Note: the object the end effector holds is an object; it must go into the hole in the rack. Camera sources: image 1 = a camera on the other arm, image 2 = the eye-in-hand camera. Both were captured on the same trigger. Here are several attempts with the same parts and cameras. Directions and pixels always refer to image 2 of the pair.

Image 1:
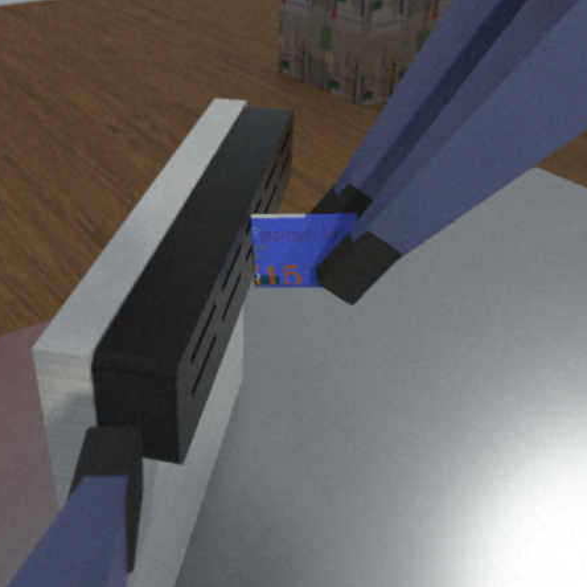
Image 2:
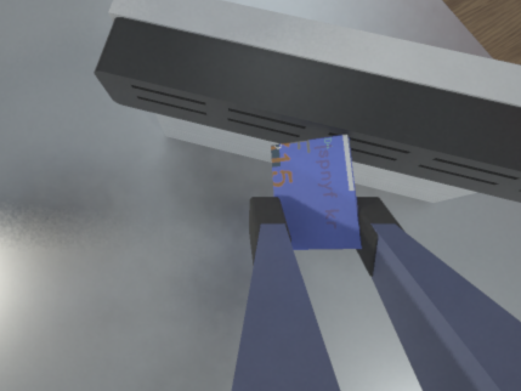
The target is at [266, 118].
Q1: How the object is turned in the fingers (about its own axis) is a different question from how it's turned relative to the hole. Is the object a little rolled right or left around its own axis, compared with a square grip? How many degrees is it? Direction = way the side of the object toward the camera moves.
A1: left, 28.7°

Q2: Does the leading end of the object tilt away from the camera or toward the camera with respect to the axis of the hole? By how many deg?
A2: toward, 2.9°

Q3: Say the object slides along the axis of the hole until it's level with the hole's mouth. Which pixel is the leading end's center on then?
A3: [309, 131]

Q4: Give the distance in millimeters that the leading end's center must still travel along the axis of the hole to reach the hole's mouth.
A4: 3.0 mm

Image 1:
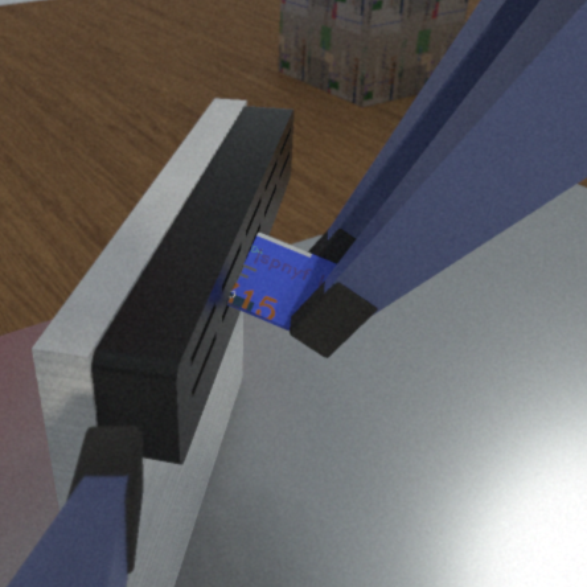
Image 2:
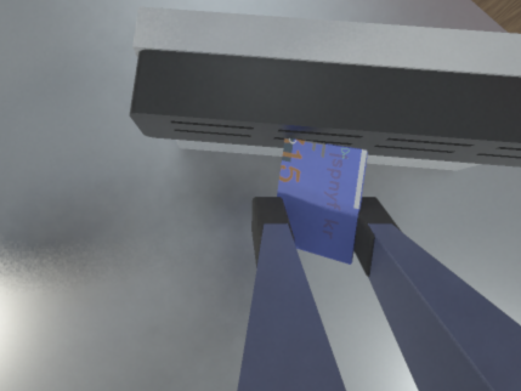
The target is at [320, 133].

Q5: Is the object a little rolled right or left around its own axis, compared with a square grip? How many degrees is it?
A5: left, 30.5°

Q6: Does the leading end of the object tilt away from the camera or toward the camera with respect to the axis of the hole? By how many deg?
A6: toward, 15.6°

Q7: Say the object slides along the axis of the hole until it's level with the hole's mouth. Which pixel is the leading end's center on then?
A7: [324, 134]

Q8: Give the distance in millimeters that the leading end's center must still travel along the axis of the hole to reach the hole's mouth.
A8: 2.6 mm

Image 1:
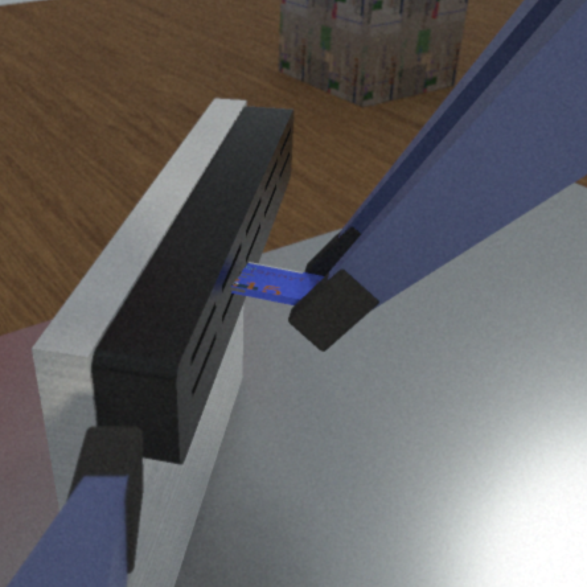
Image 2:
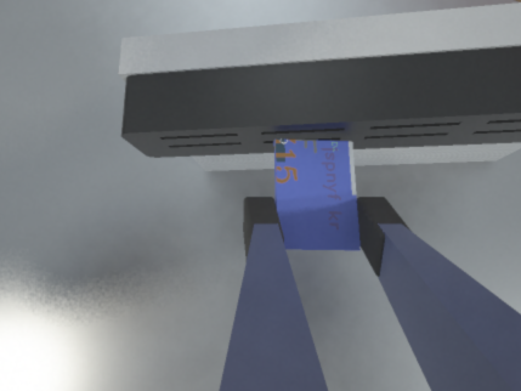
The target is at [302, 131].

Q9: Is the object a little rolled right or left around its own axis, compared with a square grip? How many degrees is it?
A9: right, 5.1°

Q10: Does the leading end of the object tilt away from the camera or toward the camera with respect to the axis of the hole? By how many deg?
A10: toward, 4.0°

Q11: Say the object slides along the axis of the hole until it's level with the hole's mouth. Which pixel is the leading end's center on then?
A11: [312, 135]

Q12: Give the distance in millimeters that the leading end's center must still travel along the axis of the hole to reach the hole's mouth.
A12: 1.5 mm
